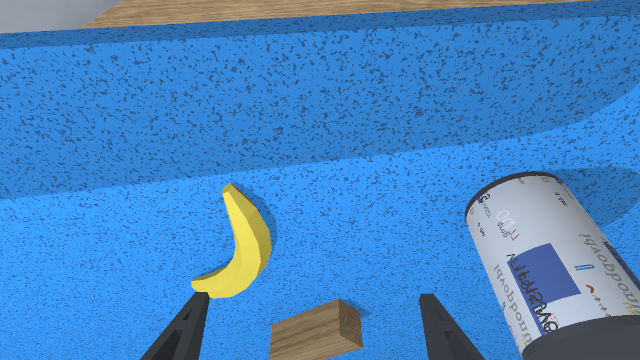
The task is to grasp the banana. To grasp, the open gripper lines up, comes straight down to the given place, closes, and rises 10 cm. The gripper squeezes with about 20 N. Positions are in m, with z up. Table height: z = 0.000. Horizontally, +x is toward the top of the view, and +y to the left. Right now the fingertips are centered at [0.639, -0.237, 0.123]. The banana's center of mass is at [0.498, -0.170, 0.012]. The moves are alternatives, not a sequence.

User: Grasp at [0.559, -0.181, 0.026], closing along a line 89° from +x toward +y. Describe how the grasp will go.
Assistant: The fingers miss it, and close on air.

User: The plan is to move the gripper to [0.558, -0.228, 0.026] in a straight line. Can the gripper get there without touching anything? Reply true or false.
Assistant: true
